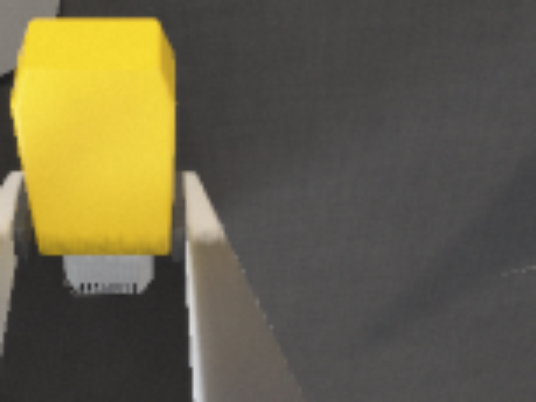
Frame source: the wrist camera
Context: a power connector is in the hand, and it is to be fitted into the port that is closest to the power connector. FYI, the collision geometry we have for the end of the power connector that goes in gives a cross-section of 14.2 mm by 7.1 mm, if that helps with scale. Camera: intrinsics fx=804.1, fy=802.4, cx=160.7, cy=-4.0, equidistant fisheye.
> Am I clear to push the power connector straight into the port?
No. Shift the power connector 0.6 mm left and 3.8 mm farther from the camera. Then guide it straight in.
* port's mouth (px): (105, 276)
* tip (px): (109, 276)
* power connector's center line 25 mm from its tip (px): (102, 190)
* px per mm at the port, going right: 5.6
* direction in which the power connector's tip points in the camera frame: [-0.01, 0.77, 0.64]
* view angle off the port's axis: 31°
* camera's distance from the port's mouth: 14.5 cm
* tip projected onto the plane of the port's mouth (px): (110, 294)
